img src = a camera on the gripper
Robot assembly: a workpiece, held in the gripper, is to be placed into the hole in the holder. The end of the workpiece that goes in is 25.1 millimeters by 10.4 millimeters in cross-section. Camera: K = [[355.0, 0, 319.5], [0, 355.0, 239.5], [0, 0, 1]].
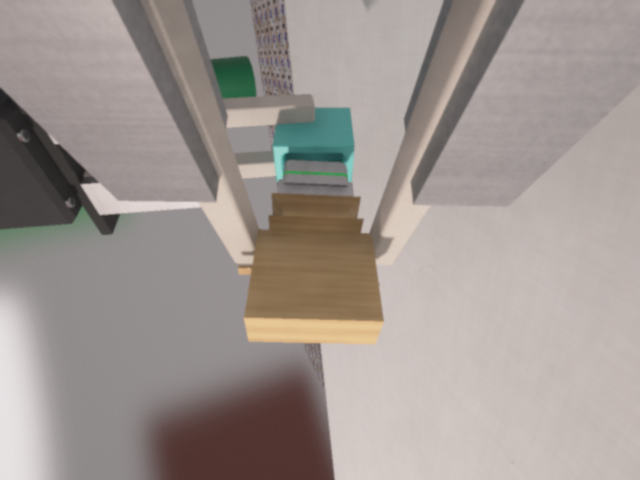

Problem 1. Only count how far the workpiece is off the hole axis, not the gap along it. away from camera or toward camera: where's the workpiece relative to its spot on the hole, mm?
toward camera, 2.5 mm
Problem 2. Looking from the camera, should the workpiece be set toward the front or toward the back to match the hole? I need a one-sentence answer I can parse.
It should be set toward the back.
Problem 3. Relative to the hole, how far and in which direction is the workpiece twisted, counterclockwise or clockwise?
It's twisted 3° clockwise.
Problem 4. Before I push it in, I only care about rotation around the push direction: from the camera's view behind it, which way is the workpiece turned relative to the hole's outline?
Clockwise
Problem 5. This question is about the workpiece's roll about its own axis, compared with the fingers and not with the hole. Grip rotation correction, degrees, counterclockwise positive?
+2°
